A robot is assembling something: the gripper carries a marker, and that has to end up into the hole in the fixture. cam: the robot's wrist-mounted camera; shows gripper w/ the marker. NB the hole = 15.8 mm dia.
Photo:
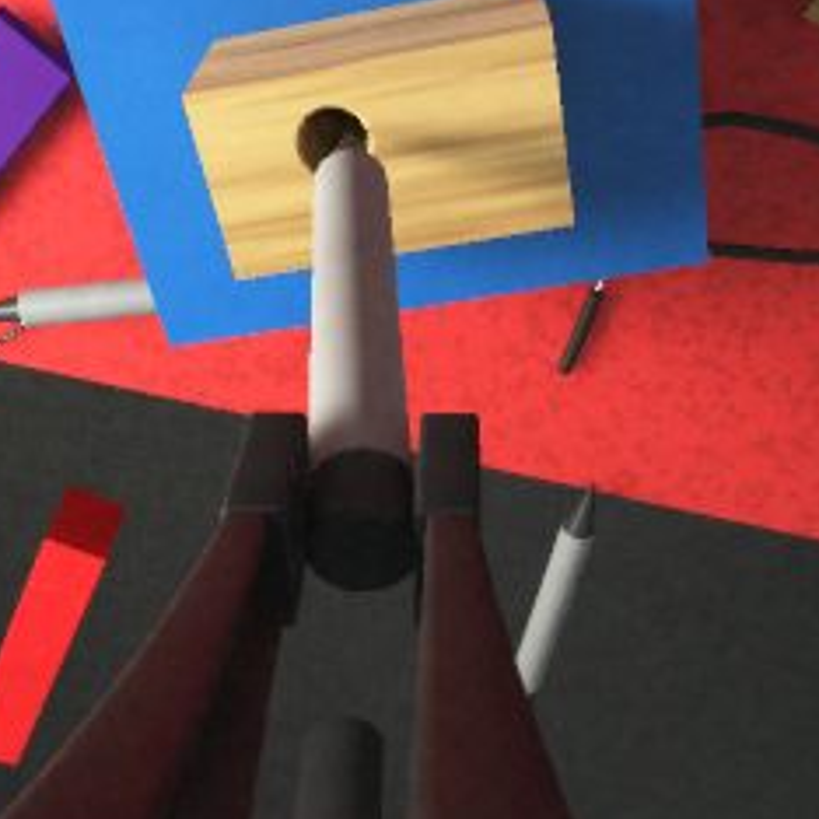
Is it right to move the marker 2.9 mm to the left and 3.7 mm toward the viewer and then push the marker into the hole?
No. That move goes the wrong way. Tilt the marker's rear end 5° to the left and 3° toward the viewer, pivoting on its leading end. Shift the marker 2.9 mm to the left and 3.7 mm away from the viewer. Then guide it straight in.
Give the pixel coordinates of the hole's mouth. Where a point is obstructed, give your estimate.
[334, 143]
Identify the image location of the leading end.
[349, 133]
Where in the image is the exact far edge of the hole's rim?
[327, 175]
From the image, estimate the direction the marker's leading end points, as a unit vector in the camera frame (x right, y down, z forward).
[-0.05, -0.62, 0.78]
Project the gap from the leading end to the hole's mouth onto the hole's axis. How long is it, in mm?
1.5 mm
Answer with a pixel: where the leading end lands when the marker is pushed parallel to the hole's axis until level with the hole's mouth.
[349, 130]
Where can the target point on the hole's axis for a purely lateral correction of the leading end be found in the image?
[333, 145]
